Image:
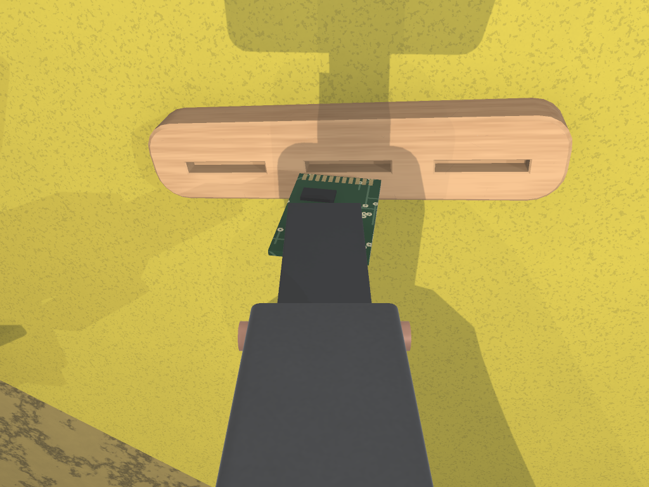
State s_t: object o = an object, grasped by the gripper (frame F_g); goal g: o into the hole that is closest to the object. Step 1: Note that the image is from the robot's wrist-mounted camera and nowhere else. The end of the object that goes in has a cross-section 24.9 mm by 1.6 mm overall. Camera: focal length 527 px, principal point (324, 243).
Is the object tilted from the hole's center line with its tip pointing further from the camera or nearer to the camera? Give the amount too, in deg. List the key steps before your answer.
Tip at (340, 178)
10 mm back along its center line: (335, 195)
If it were straight, that would be at (335, 195)
The difference has a component of 0.6 px nearer to the camera
At about 2.92 px/mm, that's 0.6 / 2.92 = 0.2 mm
Its back end leans asin(0.2 / 10) = 1° that way, so its tip points further from the camera
Answer: Further, 1°

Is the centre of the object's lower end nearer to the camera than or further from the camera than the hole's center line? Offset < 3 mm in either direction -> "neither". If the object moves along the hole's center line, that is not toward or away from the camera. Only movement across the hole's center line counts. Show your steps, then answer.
Tip at (340, 178), hole at (347, 167)
Gap along the axis ≈ 7.9 mm
Pushed straight in, it lands at (343, 165)
Its miss has a component of 0.7 px nearer to the camera
Scale that way ≈ 2.78 px/mm
Offset = 0.7 / 2.78 = 0.3 mm
Answer: neither

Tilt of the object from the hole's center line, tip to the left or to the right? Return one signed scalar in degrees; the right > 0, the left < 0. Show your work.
Tip at (340, 178)
10 mm back along its center line: (335, 195)
If it were straight, that would be at (335, 195)
The difference has a component of 0.2 px to the right
At about 3.47 px/mm, that's 0.2 / 3.47 = 0.1 mm
Its back end leans asin(0.1 / 10) = 1° that way, so its tip points to the left
Answer: -1

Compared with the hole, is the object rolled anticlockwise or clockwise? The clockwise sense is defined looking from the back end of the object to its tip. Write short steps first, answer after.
Across its tip, its midline runs from (299, 175) to (381, 181)
Matched to the hole, that would run from (300, 178) to (381, 178)
So it's rolled about 6° clockwise
Answer: Clockwise
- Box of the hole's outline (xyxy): [304, 161, 390, 173]
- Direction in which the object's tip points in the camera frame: [0.16, -0.59, 0.79]
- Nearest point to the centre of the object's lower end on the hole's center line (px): (343, 180)
